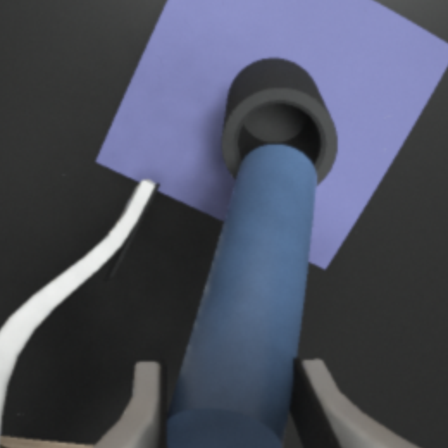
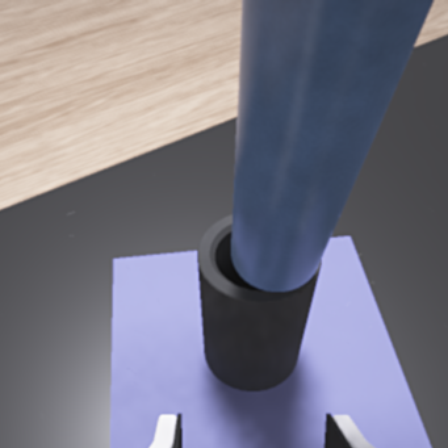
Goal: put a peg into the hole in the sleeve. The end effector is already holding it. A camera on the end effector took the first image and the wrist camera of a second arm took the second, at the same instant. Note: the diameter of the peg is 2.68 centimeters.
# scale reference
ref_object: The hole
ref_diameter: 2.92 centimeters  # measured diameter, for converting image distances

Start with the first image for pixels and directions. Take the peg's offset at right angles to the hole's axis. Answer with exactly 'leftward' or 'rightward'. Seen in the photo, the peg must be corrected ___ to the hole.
rightward
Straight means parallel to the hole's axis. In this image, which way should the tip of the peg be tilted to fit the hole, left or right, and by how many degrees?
Left, 9 degrees
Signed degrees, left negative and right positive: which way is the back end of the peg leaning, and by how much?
-9°
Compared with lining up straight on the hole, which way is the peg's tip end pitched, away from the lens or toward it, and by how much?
Toward the lens, 12°
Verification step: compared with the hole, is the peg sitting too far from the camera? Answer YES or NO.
YES
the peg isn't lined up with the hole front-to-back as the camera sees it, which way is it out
back, away from the camera
